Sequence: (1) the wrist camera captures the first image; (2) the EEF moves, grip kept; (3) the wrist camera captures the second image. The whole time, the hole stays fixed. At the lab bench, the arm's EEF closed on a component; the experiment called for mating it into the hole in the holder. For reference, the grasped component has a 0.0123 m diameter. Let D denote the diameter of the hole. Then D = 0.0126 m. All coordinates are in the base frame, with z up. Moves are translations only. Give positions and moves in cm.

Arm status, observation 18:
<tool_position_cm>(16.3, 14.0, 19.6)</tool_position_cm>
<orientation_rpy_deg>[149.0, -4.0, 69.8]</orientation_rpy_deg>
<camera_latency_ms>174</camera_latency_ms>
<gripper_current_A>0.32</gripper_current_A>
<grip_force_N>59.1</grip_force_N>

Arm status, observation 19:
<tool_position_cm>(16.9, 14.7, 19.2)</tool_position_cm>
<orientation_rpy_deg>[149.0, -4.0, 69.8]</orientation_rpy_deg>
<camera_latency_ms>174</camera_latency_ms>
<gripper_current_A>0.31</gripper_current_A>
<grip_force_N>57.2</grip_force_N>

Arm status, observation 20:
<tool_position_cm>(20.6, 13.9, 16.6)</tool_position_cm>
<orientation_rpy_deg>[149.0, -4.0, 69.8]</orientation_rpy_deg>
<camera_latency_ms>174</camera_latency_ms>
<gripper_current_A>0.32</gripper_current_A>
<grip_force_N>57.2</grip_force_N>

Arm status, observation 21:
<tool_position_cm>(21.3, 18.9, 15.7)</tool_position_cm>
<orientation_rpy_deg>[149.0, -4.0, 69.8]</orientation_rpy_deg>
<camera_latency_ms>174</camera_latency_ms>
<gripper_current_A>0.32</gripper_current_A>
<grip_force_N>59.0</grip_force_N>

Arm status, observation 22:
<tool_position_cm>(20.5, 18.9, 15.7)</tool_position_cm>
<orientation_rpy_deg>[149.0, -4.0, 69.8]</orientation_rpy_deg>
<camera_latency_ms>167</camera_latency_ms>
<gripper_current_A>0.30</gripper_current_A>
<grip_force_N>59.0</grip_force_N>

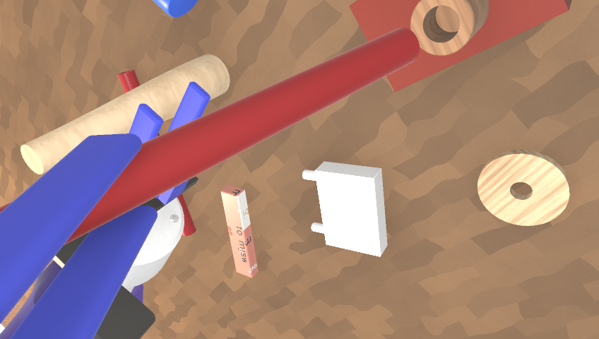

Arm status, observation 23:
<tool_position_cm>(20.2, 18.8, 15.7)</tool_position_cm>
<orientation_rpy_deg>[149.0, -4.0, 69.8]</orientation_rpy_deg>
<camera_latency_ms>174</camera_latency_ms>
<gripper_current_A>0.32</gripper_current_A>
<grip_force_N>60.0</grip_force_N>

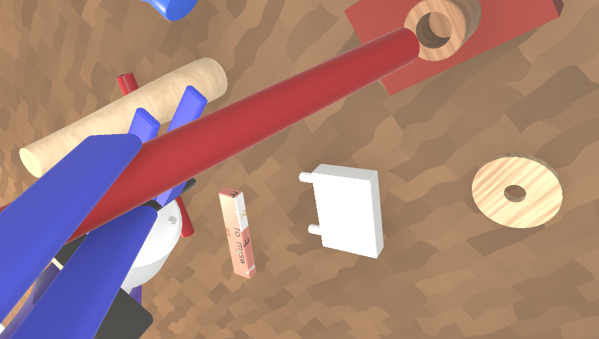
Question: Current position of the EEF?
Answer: (20.2, 18.8, 15.7)

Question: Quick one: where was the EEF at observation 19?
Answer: (16.9, 14.7, 19.2)
